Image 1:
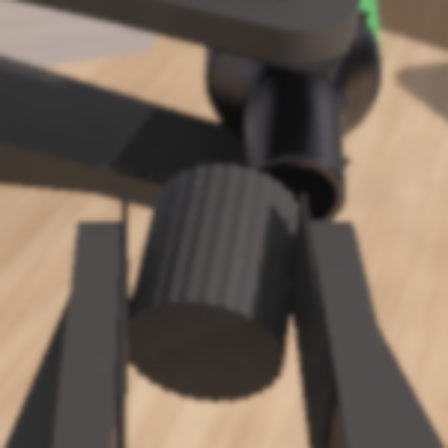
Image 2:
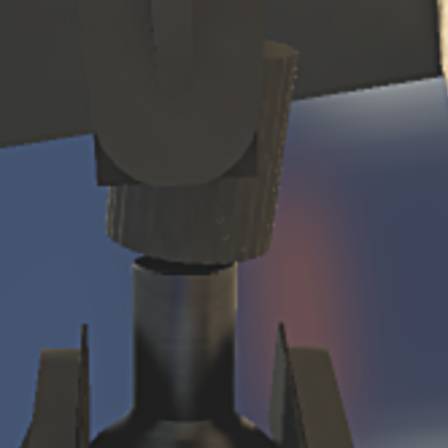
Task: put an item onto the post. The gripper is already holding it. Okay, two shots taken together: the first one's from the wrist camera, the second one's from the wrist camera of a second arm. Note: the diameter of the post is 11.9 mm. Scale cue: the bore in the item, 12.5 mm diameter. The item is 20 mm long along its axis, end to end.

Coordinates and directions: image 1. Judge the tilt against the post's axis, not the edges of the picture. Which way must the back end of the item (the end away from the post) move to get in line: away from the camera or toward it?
Toward it
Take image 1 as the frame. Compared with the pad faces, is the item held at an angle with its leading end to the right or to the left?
Right
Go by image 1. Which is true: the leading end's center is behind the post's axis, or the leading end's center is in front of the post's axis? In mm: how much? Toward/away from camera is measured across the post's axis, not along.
In front, 0.5 mm
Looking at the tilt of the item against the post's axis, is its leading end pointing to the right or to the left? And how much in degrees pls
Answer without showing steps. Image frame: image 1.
Right, 7°
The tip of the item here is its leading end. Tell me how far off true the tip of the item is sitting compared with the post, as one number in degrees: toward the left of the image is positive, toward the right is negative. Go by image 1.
-7°
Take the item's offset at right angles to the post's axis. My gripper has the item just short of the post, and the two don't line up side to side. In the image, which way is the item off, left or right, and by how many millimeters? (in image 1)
Left, 7.8 mm
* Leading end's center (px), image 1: [227, 218]
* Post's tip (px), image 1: [295, 197]
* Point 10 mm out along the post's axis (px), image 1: [297, 256]
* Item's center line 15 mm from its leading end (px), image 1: [208, 319]
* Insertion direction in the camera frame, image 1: [0.07, -0.67, 0.74]
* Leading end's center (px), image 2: [187, 236]
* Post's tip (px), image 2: [184, 261]
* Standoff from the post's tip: 4.4 mm
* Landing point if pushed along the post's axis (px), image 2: [186, 277]
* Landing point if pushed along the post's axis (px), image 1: [228, 193]
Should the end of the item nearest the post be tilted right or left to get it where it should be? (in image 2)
right
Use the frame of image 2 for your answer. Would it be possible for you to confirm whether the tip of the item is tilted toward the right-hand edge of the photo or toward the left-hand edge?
It is tilted toward the left-hand edge.
